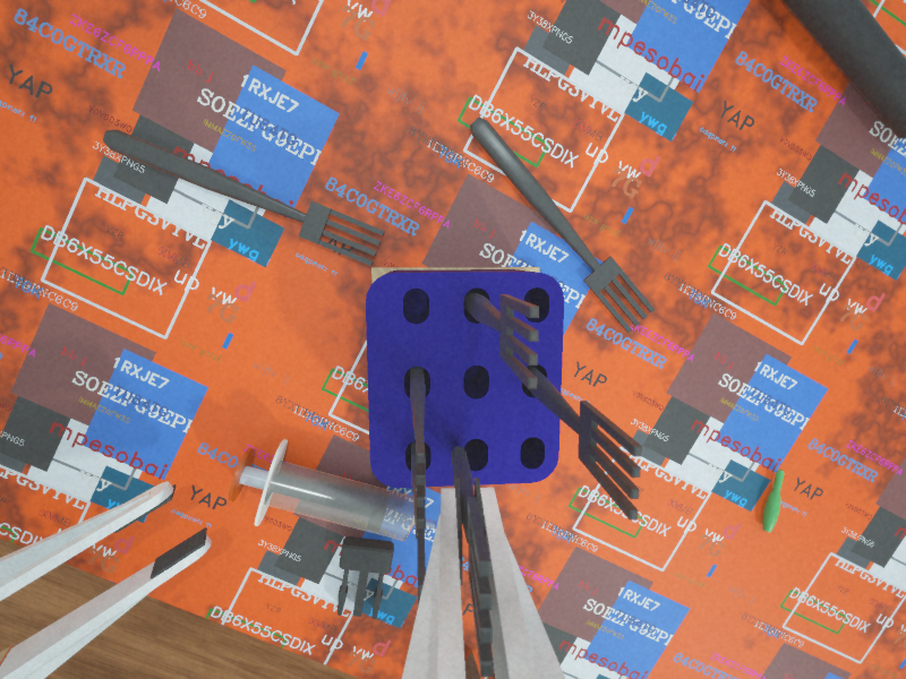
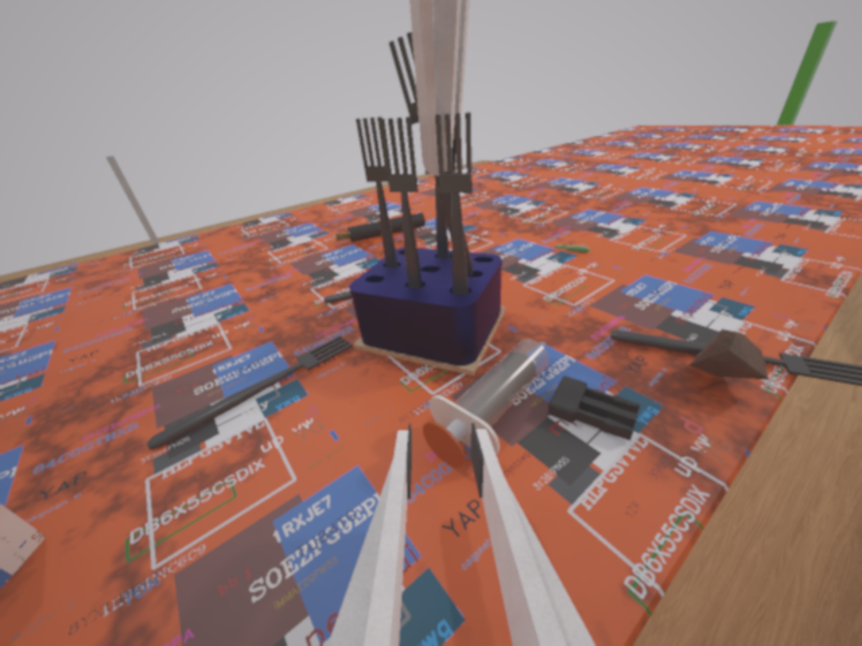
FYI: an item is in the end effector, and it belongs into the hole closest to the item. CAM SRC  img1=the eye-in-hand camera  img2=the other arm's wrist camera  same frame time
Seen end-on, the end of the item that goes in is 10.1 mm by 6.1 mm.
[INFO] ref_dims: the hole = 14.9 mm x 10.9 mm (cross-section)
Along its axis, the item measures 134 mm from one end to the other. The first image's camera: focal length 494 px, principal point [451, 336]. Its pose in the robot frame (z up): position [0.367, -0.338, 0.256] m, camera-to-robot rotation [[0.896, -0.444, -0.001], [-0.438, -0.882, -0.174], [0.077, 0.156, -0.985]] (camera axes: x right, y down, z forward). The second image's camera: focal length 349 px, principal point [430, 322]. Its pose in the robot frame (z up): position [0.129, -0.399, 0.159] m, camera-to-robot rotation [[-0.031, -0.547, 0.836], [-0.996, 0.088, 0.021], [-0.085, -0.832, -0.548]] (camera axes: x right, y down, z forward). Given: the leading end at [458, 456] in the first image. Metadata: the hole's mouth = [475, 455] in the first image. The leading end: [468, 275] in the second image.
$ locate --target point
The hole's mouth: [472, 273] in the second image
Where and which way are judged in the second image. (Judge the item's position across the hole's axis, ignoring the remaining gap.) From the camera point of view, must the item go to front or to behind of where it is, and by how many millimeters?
To behind, 7.2 mm

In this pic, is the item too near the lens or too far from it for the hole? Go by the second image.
Too near

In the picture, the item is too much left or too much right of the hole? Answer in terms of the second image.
Too much left

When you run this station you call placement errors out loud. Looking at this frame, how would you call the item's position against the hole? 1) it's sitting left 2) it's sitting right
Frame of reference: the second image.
1

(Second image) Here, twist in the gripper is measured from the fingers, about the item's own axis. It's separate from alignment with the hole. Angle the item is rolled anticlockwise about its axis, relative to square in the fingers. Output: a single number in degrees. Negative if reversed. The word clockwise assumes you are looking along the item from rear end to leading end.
0

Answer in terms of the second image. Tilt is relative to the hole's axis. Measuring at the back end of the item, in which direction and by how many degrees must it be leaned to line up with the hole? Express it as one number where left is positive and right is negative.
-12°

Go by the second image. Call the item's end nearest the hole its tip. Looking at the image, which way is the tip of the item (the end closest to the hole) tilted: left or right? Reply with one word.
right

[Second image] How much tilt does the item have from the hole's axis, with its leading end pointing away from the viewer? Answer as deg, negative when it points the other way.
-1

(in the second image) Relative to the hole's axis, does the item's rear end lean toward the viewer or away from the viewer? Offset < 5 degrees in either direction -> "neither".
neither
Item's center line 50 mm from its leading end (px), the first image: [463, 486]
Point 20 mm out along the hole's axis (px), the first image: [482, 474]
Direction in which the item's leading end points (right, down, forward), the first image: [-0.02, 0.04, 1.00]
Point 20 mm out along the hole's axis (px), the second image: [472, 246]
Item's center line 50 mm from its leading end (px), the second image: [449, 203]
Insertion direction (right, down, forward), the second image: [0.09, 0.83, 0.55]
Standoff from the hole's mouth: 0.0023 m
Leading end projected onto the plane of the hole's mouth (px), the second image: [468, 278]
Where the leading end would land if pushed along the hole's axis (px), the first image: [458, 454]
